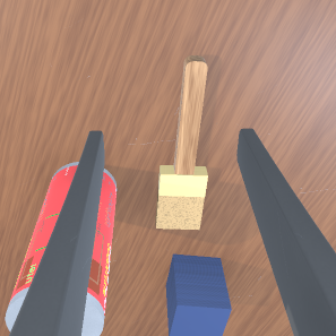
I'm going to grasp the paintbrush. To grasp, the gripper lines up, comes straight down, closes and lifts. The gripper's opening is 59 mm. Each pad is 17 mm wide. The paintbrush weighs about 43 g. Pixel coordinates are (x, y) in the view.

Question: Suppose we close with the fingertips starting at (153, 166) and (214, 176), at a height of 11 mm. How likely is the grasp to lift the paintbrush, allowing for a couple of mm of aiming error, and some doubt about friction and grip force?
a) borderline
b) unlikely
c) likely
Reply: a
